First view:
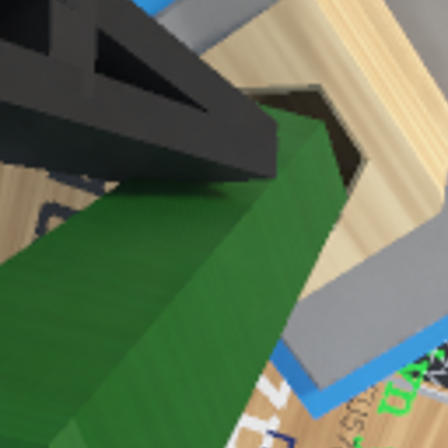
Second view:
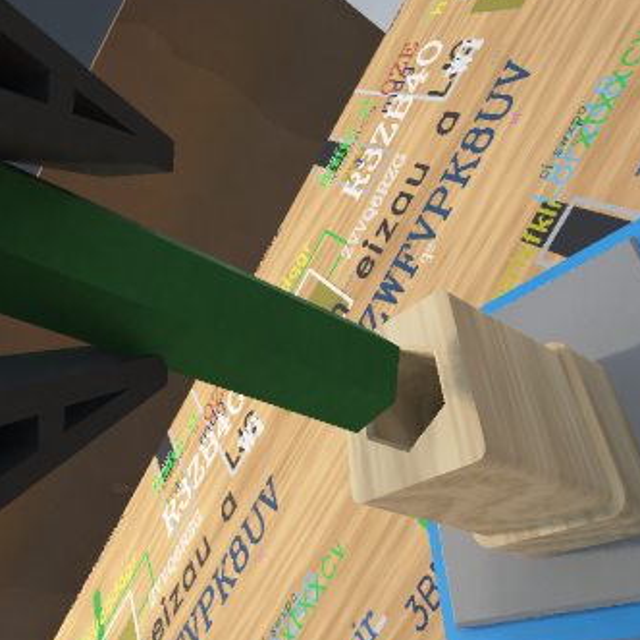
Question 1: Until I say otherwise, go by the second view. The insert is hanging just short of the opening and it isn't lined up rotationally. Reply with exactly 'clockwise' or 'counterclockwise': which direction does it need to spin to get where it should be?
counterclockwise
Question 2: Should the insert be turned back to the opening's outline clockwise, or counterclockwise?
counterclockwise
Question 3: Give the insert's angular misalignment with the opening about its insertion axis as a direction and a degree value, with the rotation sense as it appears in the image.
clockwise 17.3 deg
